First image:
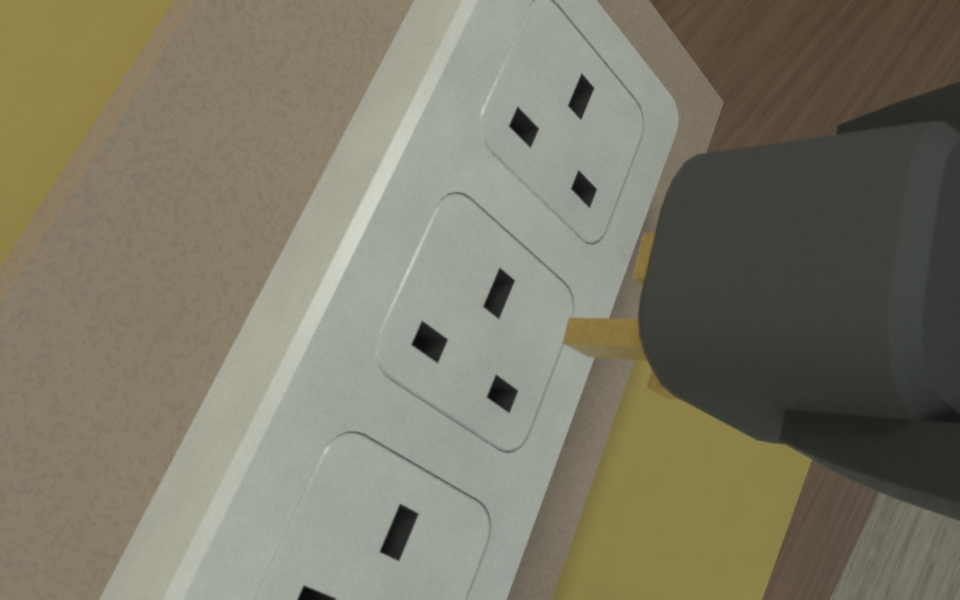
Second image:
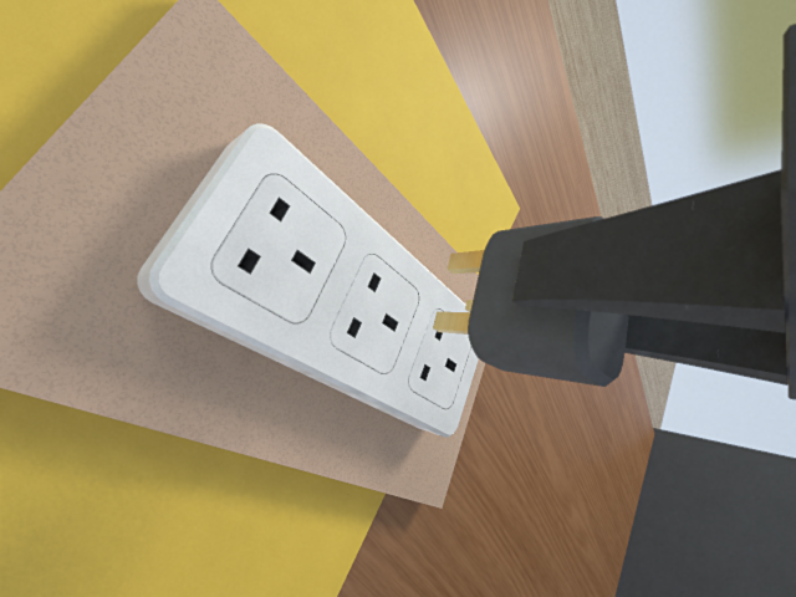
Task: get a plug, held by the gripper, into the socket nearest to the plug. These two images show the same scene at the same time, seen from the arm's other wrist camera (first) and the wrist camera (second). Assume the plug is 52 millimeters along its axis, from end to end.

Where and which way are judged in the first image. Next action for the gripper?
Twist the plug 9.1° clockwise, as seen from its back end. Shift the plug 4.4 mm toward the bottom of the picture and 6.3 mm further from the camera. Then guide it straight in.
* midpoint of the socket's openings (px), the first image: [485, 326]
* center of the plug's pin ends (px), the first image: [632, 304]
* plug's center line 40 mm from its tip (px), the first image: [888, 305]
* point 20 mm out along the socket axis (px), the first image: [561, 328]
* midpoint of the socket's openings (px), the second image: [379, 314]
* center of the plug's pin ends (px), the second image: [459, 301]
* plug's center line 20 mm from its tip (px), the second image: [508, 301]
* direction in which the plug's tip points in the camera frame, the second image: [-0.69, 0.00, 0.72]
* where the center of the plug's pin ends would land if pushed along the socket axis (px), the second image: [387, 300]
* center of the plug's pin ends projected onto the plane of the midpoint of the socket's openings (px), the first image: [462, 303]

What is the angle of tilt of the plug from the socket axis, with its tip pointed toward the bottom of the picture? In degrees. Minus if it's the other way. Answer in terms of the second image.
0.0

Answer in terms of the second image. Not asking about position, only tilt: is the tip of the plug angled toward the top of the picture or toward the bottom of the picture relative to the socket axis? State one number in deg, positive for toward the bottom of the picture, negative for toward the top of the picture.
0.0
